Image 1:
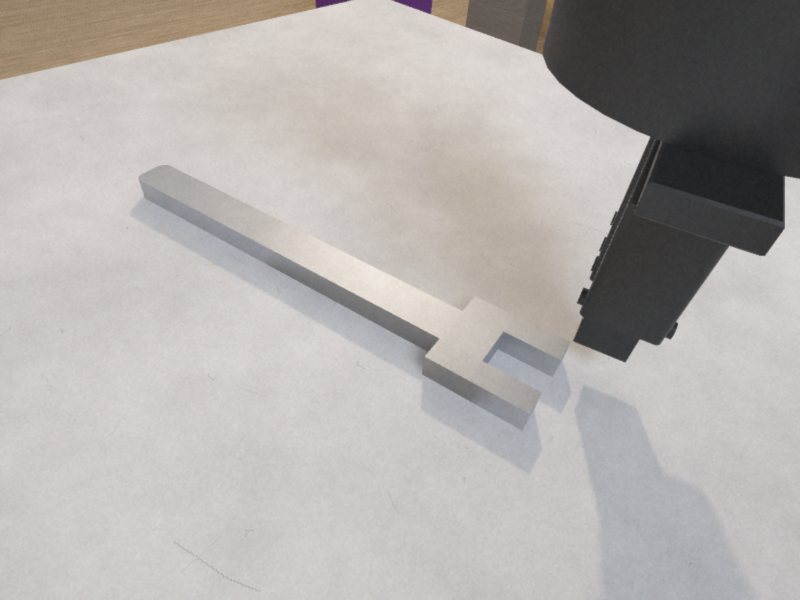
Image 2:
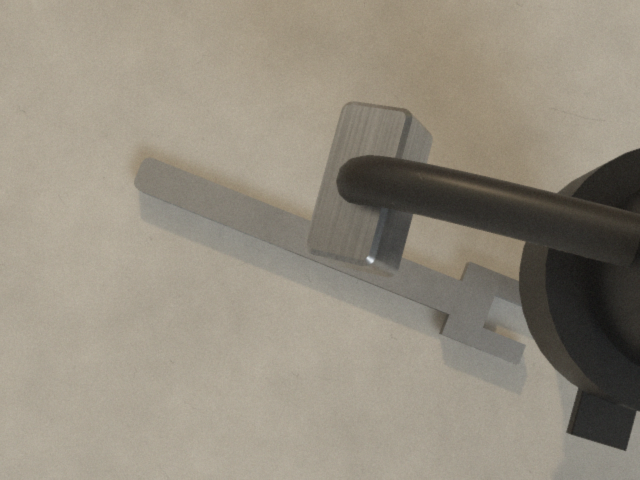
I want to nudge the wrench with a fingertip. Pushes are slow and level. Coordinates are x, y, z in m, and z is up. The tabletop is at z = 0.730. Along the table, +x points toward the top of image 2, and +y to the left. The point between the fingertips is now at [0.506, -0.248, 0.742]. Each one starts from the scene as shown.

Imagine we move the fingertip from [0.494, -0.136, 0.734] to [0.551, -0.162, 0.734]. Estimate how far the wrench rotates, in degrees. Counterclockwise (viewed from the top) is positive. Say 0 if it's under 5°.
-24

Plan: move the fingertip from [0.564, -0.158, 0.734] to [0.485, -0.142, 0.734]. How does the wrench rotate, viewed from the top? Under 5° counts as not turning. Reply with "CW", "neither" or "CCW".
CCW

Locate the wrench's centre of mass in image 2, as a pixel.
[351, 257]

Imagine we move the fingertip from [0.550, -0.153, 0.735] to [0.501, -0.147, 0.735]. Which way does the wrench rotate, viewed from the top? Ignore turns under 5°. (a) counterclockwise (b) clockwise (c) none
a

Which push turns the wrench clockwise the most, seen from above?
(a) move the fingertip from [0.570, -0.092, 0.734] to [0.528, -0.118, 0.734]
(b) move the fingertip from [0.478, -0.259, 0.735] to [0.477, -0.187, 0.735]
(b)

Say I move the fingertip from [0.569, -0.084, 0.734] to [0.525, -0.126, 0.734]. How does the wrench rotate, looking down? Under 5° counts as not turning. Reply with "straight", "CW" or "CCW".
CCW

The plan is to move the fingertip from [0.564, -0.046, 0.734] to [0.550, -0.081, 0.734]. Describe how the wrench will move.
It slides along with almost no turn.
